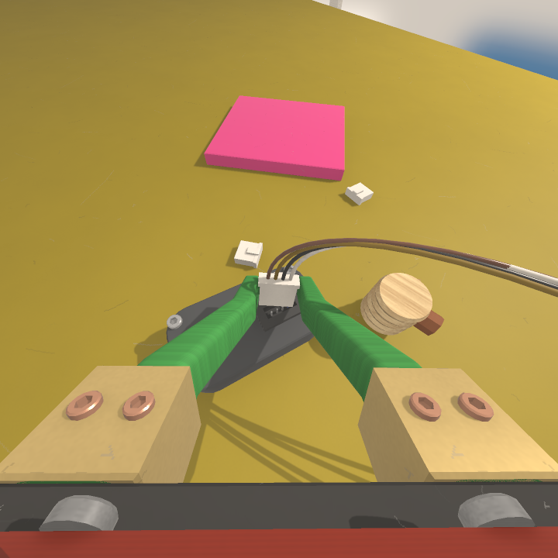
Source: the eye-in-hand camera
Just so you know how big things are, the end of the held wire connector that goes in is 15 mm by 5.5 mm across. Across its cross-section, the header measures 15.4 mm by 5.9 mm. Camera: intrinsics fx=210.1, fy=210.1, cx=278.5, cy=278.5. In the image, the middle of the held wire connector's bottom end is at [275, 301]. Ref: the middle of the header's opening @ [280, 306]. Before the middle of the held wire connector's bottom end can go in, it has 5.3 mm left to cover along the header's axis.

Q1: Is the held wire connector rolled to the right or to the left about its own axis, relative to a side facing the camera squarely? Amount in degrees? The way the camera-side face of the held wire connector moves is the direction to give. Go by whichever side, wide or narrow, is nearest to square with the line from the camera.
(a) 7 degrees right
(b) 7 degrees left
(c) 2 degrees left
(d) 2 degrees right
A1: a
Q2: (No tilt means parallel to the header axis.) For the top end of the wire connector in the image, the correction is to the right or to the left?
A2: left
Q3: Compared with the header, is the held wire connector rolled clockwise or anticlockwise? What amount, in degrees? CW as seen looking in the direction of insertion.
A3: 28 degrees clockwise
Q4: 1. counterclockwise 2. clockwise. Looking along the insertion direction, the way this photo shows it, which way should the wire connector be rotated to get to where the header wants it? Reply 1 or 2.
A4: 1
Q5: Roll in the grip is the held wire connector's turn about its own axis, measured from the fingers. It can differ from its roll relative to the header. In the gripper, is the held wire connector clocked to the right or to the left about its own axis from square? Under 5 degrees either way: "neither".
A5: neither
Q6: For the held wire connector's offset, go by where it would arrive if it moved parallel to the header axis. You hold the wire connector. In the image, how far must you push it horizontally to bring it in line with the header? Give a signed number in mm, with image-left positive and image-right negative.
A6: -2 mm
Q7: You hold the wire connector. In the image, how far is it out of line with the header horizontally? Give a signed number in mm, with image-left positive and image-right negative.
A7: +2 mm
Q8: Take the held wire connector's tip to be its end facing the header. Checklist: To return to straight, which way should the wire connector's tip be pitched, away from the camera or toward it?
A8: The tip should be pitched 14° away from the camera.
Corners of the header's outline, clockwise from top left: [262, 308], [291, 294], [297, 304], [268, 319]
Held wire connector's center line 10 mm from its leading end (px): [278, 286]
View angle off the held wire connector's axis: 38 degrees
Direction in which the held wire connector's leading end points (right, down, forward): [-0.10, 0.69, 0.71]
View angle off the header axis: 23 degrees
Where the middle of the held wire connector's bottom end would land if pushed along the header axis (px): [275, 306]
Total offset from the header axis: 2 mm
